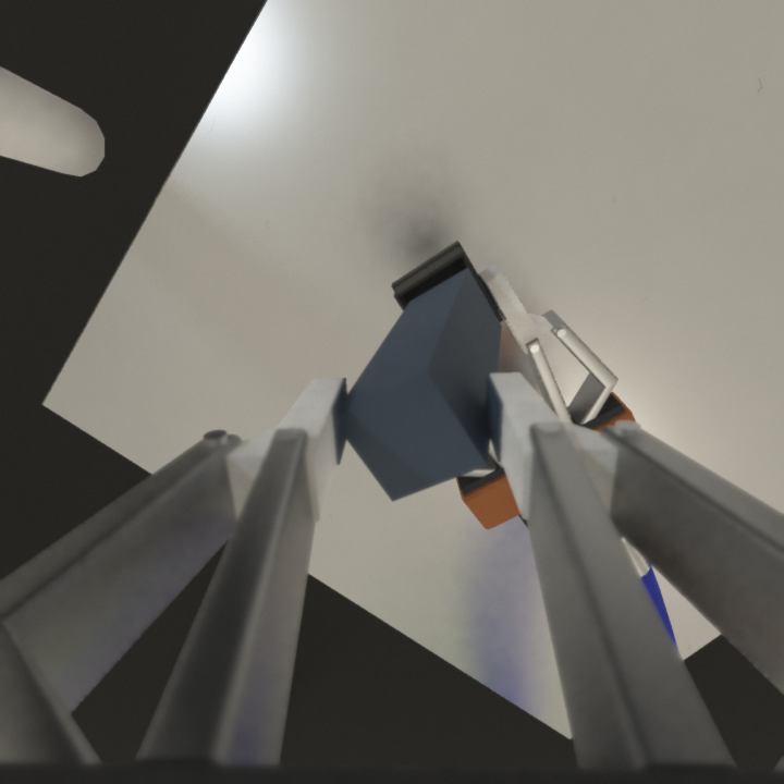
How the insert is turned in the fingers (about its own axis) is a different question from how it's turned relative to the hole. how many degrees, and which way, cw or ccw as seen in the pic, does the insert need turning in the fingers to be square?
31° cw
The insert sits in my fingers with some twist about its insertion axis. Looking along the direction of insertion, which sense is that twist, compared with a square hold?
Counterclockwise
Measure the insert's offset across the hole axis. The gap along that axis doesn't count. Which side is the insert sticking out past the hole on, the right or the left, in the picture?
right
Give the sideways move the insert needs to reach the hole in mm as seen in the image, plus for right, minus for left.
-2 mm
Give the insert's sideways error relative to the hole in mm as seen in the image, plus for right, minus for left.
+2 mm
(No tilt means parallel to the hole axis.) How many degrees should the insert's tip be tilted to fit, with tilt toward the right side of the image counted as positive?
-11°
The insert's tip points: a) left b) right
b
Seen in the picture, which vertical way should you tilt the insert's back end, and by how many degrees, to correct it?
Up, 7°
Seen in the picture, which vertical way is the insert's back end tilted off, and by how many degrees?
Down, 7°
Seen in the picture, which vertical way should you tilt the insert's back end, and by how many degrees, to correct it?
Up, 7°
